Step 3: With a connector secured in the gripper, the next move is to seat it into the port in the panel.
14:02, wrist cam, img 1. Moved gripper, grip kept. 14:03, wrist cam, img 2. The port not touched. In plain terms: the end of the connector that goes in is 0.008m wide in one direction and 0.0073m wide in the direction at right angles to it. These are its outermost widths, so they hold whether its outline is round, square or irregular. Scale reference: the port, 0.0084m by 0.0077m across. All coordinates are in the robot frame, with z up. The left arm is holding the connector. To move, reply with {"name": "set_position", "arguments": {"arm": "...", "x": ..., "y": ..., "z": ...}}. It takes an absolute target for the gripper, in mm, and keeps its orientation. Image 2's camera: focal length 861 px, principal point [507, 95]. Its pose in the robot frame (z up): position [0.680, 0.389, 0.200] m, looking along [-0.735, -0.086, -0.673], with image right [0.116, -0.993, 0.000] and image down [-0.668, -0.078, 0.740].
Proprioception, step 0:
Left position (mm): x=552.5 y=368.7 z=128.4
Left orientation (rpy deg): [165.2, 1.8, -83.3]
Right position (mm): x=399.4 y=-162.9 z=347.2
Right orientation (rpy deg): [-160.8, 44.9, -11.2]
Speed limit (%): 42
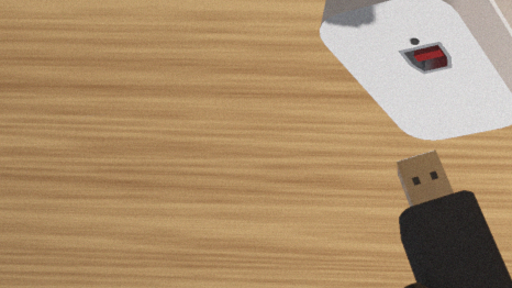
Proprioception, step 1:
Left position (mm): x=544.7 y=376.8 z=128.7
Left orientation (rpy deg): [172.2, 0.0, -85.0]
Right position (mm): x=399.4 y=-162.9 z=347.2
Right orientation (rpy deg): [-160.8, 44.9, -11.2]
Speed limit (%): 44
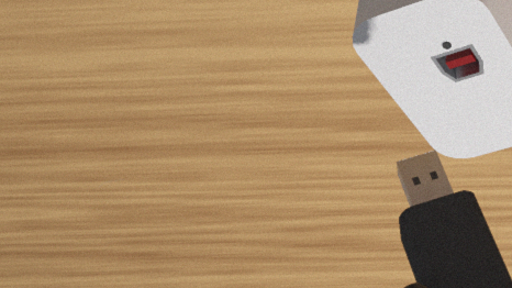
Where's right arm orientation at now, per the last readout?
[-160.8, 44.9, -11.2]
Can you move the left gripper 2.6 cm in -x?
{"name": "set_position", "arguments": {"arm": "left", "x": 518.7, "y": 376.8, "z": 128.7}}
